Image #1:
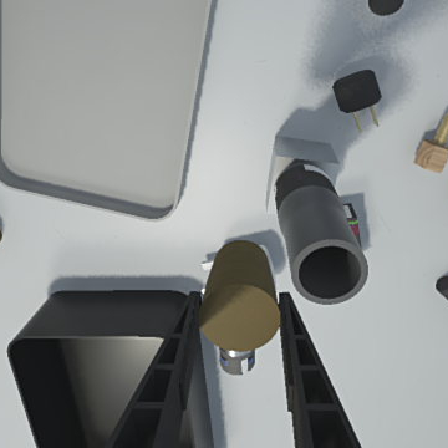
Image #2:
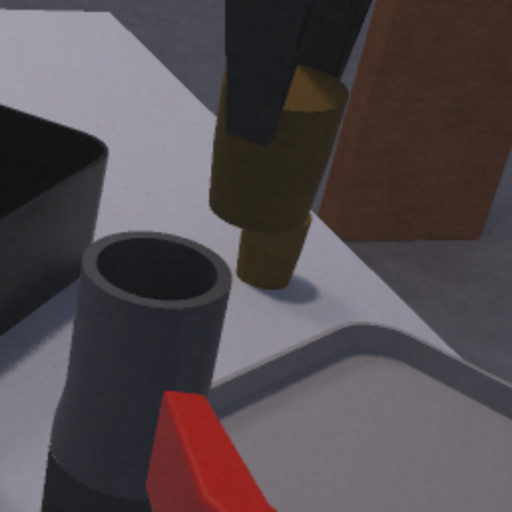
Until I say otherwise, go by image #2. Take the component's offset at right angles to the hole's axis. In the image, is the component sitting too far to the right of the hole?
Yes
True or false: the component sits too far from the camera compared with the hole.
True
